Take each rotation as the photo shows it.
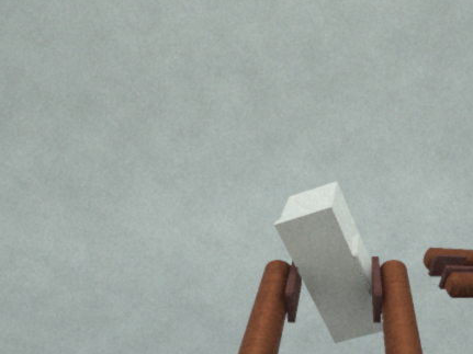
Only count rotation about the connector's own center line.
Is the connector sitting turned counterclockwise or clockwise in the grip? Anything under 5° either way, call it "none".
Counterclockwise

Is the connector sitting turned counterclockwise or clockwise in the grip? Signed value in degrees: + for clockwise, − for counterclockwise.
-20
